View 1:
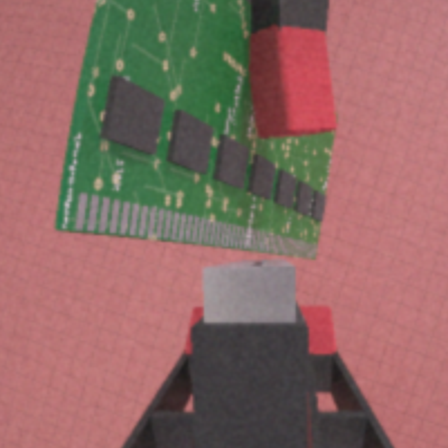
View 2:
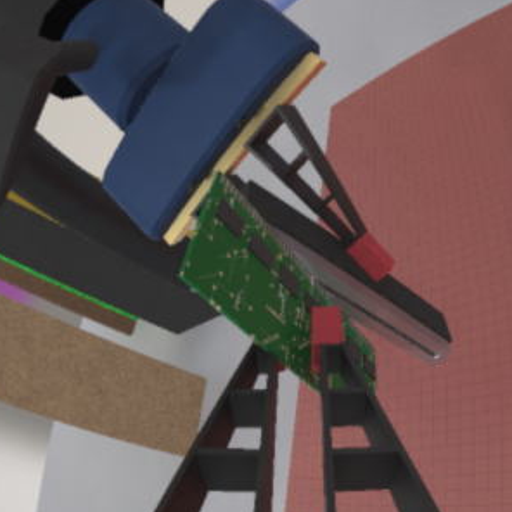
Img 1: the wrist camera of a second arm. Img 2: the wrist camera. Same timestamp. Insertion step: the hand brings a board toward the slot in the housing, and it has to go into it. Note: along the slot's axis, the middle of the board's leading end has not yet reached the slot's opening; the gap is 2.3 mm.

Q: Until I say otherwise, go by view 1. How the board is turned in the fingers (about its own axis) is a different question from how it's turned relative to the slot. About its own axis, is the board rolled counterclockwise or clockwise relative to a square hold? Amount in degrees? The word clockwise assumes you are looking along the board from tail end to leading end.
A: counterclockwise, 31°
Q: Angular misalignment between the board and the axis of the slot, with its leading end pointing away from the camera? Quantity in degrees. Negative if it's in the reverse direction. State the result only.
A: 1
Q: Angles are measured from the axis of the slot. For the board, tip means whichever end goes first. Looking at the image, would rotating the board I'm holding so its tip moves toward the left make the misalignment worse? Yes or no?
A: Yes
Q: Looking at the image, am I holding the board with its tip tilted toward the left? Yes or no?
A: Yes
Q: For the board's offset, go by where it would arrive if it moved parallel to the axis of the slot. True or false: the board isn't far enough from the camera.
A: True
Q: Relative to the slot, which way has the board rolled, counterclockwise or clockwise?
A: clockwise
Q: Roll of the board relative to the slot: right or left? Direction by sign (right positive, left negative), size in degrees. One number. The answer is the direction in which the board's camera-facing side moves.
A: -18
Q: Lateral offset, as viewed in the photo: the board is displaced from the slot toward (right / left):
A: Left
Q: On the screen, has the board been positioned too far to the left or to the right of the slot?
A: It has been positioned too far to the left.
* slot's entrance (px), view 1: [260, 261]
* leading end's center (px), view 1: [243, 250]
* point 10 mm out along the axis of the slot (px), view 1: [260, 216]
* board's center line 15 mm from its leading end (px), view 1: [256, 167]
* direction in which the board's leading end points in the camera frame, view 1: [-0.15, 0.98, 0.15]
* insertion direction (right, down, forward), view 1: [0.01, 0.99, 0.15]
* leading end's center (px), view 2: [311, 277]
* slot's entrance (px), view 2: [358, 308]
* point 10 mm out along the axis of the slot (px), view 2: [362, 328]
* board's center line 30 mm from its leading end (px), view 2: [306, 352]
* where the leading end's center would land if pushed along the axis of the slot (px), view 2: [311, 272]
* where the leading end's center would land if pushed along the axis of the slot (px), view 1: [244, 263]
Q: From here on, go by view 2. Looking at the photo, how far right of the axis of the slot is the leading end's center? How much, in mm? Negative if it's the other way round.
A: -15
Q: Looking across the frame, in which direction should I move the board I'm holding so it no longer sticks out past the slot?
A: To the right.
